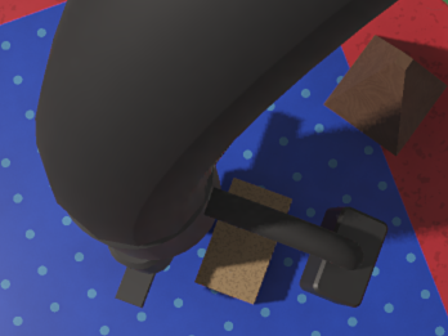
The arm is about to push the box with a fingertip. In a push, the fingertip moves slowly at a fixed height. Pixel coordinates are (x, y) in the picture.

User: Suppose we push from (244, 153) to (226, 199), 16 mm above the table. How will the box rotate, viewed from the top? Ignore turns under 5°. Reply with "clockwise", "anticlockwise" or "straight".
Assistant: anticlockwise
